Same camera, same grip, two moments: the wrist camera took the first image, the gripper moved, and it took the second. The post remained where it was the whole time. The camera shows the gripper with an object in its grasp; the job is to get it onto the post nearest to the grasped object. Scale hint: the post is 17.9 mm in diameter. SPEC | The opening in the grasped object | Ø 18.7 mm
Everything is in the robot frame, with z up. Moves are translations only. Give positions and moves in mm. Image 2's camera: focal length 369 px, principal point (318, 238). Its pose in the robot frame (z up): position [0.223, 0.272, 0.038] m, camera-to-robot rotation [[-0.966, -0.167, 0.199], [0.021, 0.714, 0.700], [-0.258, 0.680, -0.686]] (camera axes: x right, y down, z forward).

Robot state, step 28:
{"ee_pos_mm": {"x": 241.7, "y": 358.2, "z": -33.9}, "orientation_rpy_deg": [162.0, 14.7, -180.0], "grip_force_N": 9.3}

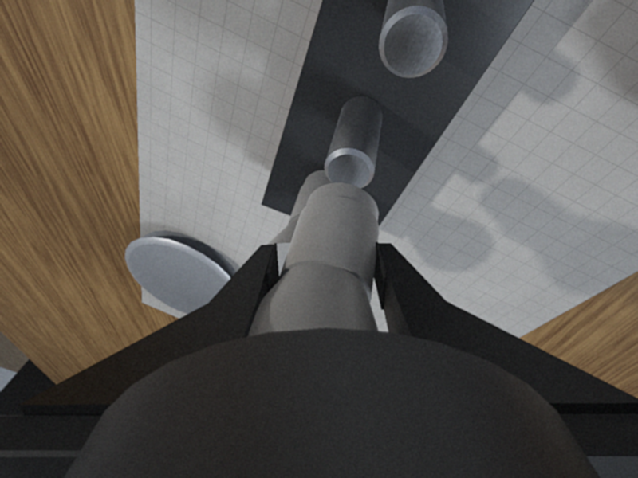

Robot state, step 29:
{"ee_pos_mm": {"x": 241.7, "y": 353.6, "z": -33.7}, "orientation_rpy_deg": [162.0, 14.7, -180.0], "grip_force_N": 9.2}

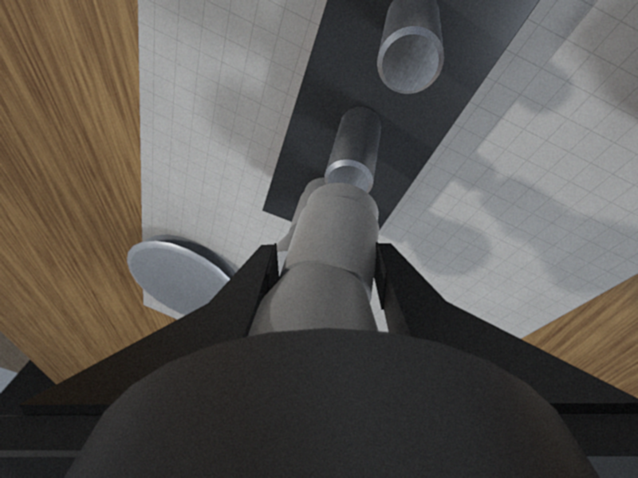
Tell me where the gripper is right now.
{"x": 241.7, "y": 353.6, "z": -33.7}

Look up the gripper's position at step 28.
{"x": 241.7, "y": 358.2, "z": -33.9}

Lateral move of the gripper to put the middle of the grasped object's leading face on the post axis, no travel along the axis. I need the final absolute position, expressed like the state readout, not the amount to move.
{"x": 241.9, "y": 353.9, "z": -33.7}
